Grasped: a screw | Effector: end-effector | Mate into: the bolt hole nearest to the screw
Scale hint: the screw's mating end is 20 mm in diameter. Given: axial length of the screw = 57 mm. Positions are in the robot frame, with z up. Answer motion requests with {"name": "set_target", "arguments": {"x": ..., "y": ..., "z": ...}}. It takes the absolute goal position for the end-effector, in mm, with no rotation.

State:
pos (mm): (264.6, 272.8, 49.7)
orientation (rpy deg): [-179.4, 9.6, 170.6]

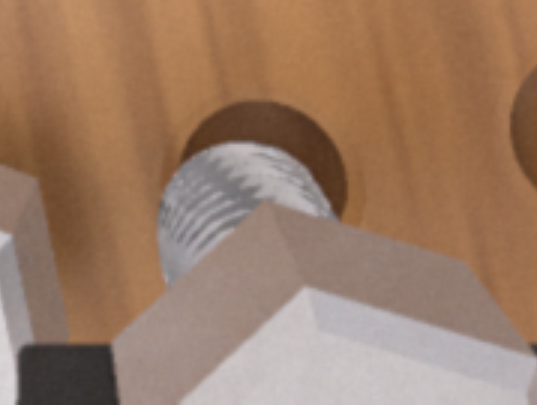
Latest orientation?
[-179.4, 9.6, 170.6]
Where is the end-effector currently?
(264.6, 272.8, 49.7)
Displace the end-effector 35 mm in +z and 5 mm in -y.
{"name": "set_target", "arguments": {"x": 264.6, "y": 267.8, "z": 84.7}}
